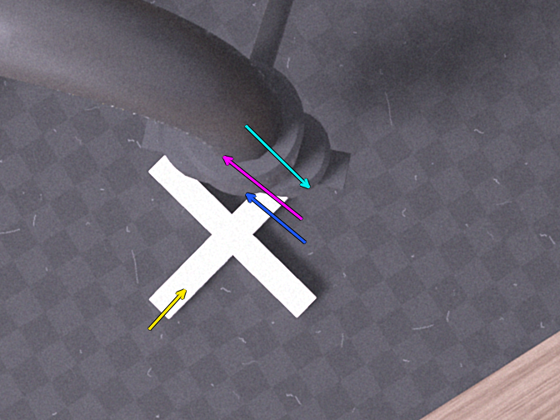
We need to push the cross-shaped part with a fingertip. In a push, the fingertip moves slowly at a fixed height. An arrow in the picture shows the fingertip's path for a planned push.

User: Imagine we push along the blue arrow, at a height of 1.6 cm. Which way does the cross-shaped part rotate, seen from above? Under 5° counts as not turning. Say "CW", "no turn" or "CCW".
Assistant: CCW
